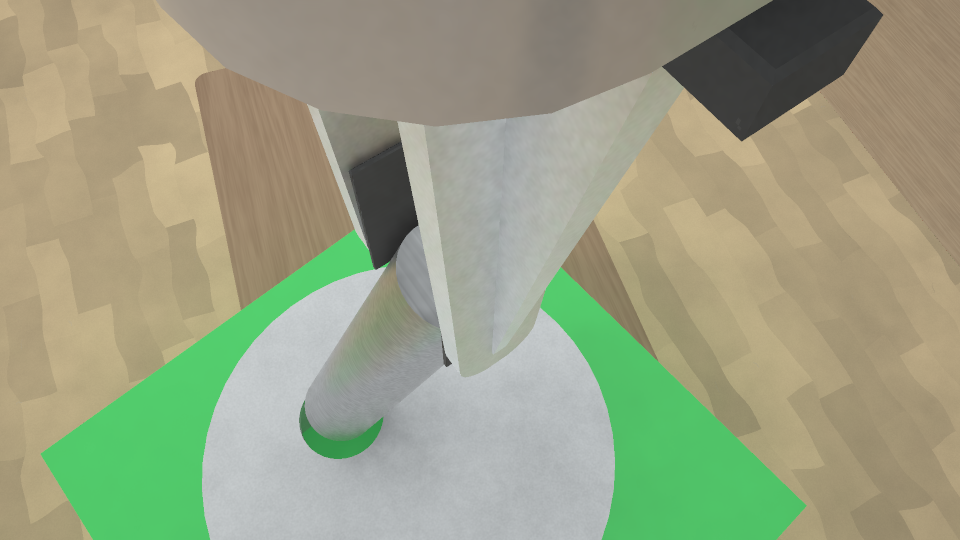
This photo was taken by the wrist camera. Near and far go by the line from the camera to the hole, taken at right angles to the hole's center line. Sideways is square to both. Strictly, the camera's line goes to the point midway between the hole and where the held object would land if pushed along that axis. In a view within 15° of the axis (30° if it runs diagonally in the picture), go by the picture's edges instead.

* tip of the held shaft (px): [341, 404]
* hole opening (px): [341, 416]
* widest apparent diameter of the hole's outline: 87 px
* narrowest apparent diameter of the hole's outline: 79 px
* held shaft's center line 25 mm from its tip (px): [356, 387]
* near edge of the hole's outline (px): [361, 452]
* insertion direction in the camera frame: [-0.01, 0.45, 0.90]
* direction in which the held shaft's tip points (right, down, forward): [-0.35, 0.37, 0.86]
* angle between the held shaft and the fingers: 20°
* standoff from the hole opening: 5.8 mm
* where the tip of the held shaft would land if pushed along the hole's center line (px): [343, 409]
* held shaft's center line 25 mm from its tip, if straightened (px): [328, 381]
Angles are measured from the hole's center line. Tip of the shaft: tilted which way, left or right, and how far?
15° to the left
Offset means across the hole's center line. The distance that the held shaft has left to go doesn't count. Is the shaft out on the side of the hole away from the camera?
Yes
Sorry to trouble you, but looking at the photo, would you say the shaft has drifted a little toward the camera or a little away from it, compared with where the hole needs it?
away
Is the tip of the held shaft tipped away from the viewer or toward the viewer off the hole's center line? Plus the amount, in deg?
13° away
